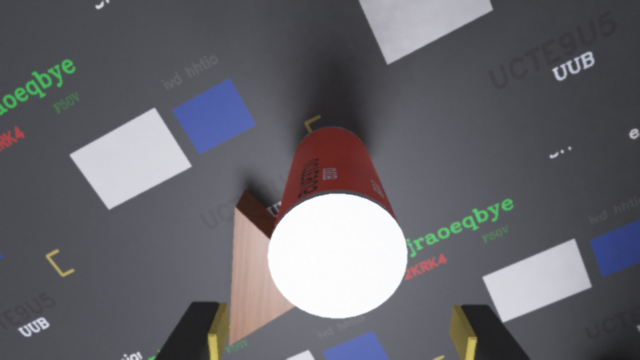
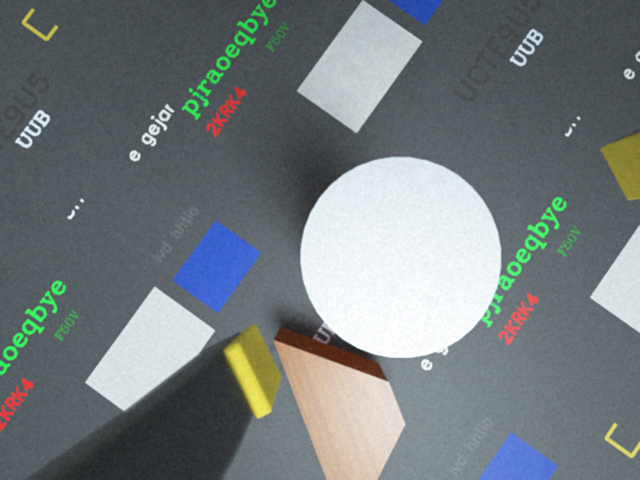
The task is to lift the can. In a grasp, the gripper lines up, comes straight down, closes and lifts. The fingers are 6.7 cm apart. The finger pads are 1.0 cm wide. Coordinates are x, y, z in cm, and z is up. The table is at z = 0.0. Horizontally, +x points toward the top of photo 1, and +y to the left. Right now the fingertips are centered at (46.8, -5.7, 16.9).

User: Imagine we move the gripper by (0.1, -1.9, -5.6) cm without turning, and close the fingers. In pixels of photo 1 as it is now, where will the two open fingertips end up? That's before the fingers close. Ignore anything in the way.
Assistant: (301, 232) and (456, 233)

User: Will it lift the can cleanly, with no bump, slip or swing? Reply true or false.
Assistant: false

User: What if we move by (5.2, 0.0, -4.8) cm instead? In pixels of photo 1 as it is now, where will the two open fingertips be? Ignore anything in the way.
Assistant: (247, 119) and (426, 121)

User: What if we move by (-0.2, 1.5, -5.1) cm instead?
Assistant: (220, 244) and (378, 246)
